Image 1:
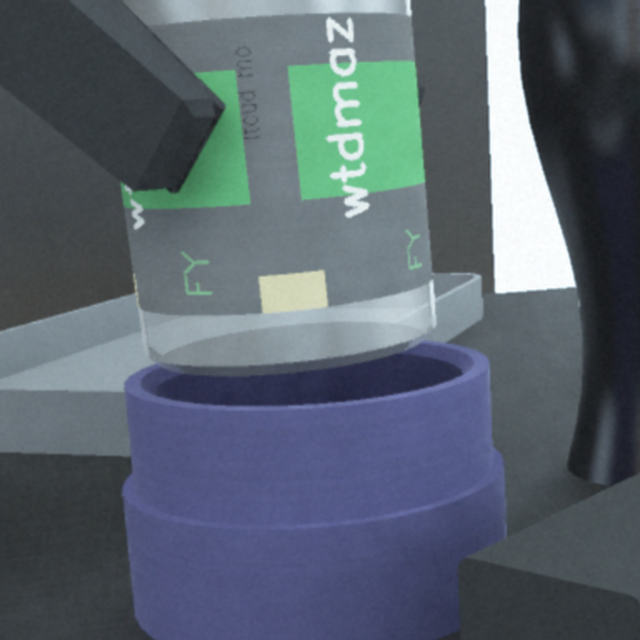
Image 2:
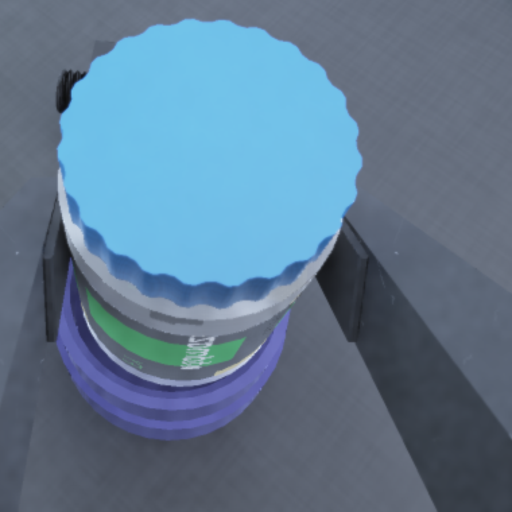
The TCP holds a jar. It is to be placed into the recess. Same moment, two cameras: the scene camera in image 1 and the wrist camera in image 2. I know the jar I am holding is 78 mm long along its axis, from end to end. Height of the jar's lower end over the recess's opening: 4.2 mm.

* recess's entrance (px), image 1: x=309, y=368
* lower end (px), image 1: x=293, y=346
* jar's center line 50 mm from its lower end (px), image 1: x=260, y=45
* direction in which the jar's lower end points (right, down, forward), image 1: [0.07, 0.97, 0.23]
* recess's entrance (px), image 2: x=170, y=285
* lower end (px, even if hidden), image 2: x=177, y=287
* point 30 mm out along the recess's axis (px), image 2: x=173, y=242
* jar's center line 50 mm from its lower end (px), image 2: x=194, y=210
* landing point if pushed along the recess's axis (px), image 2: x=177, y=292
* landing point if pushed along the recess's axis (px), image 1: x=295, y=370
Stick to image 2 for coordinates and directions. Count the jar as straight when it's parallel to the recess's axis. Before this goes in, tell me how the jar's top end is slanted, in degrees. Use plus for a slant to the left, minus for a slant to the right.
-2°
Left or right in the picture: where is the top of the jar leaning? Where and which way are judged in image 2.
Right
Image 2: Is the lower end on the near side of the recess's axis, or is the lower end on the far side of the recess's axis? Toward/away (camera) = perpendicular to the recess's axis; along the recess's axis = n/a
near side
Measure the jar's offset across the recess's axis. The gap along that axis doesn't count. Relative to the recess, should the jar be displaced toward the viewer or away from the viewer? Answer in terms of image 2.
Away from the viewer
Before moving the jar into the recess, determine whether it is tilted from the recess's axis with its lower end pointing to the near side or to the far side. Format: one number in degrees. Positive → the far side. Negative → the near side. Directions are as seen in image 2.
1
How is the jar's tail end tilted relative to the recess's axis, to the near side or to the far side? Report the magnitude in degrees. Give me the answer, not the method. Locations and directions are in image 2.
near side, 1°
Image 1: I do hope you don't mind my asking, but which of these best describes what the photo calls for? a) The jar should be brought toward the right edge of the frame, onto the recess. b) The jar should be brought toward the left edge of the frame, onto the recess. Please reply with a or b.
a
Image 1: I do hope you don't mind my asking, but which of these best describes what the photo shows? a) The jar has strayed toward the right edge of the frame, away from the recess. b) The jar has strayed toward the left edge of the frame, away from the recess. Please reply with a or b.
b
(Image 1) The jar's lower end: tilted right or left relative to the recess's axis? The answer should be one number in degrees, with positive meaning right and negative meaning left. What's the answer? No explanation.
2
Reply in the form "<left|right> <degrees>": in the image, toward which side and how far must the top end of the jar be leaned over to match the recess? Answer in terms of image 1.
right 2
